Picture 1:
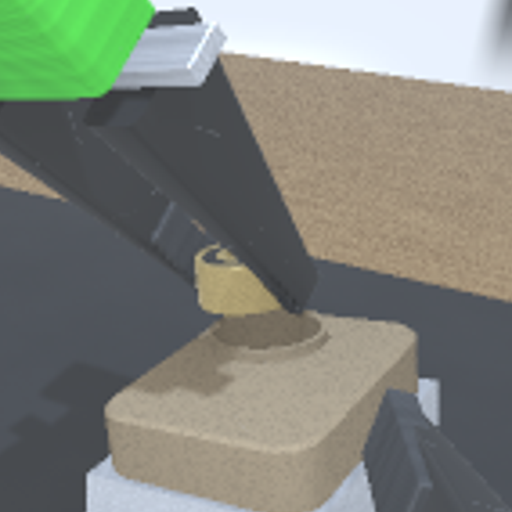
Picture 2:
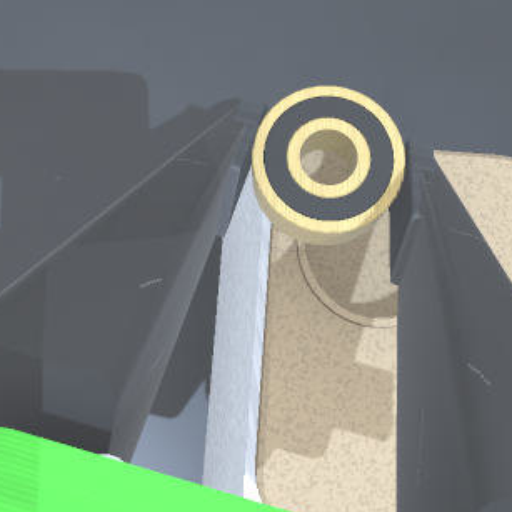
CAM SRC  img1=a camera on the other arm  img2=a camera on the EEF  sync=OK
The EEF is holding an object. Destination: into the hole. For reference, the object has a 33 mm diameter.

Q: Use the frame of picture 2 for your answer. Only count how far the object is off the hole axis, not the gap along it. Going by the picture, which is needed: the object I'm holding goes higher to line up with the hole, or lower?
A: lower
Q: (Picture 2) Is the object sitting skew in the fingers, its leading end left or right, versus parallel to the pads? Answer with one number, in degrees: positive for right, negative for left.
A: 1
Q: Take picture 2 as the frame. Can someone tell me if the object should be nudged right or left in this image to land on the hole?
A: It should be nudged right.
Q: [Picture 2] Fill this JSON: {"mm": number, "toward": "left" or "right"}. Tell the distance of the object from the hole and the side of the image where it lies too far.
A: {"mm": 13, "toward": "left"}
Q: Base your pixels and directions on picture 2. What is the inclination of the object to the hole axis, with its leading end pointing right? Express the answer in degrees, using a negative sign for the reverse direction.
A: 1
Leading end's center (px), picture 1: x=248, y=297
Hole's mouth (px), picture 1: x=267, y=327
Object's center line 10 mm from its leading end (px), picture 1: x=245, y=269
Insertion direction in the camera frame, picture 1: [0.15, 0.92, 0.37]
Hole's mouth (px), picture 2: x=378, y=243
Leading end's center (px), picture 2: x=322, y=175
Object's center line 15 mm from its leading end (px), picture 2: x=328, y=158
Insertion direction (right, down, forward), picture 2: [0.00, 0.29, 0.96]
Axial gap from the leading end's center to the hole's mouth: 4 mm
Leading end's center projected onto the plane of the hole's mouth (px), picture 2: x=320, y=179
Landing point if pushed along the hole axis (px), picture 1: x=248, y=308
